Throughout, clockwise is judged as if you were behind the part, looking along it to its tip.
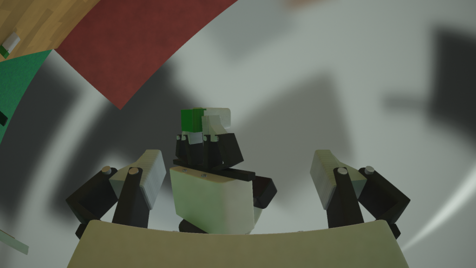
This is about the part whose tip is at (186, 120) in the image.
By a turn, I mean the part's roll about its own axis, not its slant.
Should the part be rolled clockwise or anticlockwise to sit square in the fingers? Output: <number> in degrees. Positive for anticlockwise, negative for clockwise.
-5
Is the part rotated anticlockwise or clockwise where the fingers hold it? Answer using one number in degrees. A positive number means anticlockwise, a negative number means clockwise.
5
